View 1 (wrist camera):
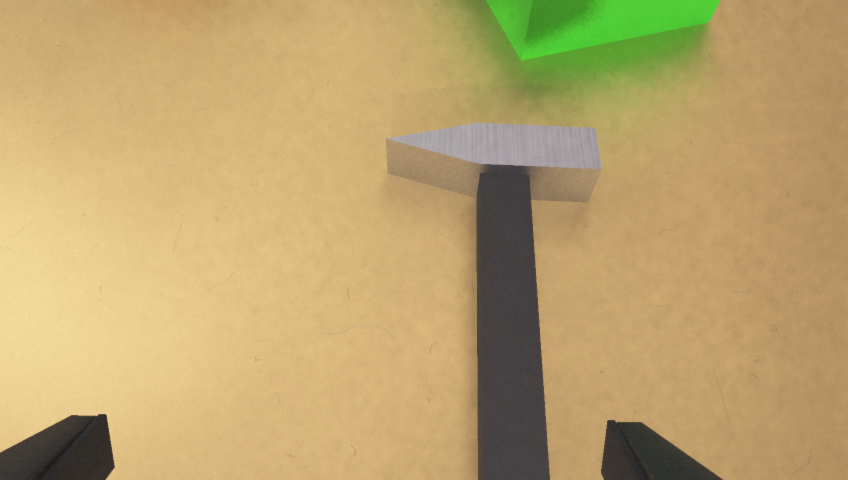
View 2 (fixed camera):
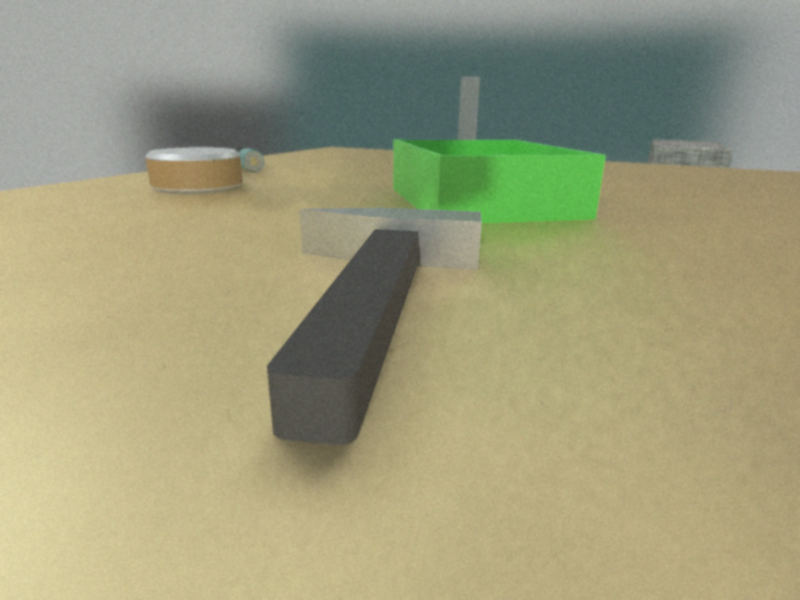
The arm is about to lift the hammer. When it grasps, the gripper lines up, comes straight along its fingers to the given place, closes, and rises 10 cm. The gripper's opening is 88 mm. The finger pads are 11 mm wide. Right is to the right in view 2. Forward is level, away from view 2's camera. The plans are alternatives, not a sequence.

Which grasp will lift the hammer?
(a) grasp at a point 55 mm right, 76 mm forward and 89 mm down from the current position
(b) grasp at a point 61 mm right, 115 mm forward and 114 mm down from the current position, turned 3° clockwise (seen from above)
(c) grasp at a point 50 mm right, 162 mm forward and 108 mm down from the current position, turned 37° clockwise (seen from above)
(b)
